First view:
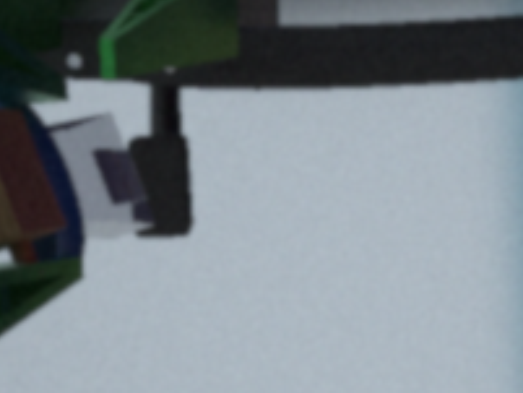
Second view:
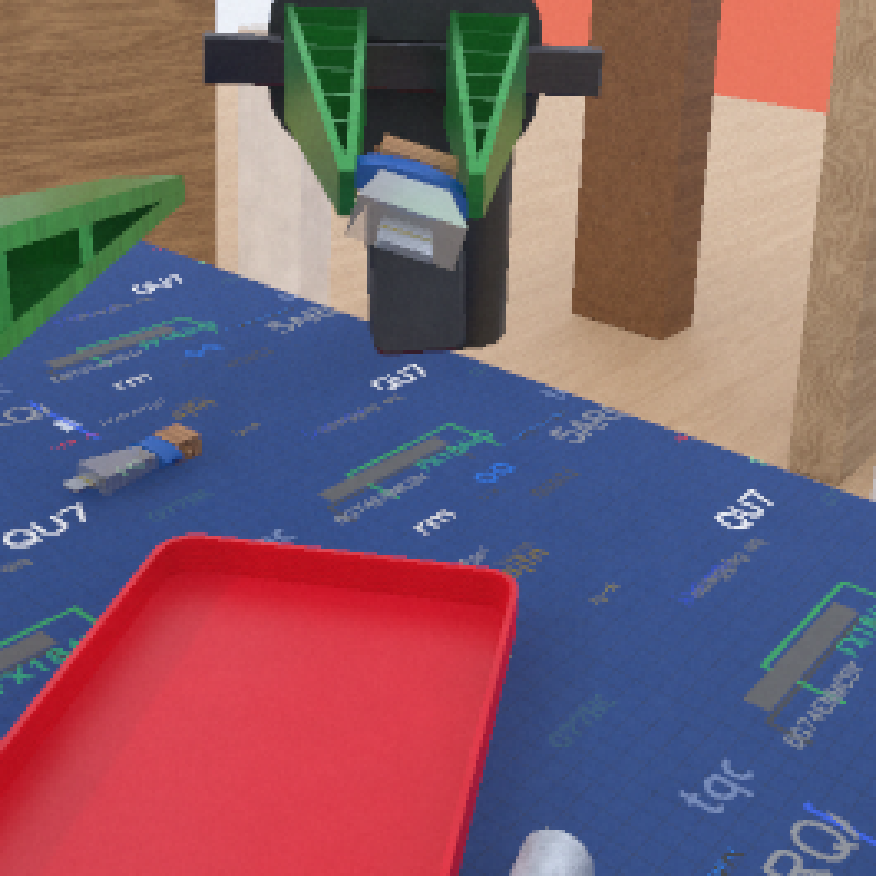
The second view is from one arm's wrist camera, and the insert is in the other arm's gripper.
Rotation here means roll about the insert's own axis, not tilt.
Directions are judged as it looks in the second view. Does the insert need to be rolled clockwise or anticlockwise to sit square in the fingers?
Anticlockwise
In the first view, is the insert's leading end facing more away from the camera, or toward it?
Away
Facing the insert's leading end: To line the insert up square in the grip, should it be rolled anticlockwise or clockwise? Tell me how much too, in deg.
17 degrees anticlockwise
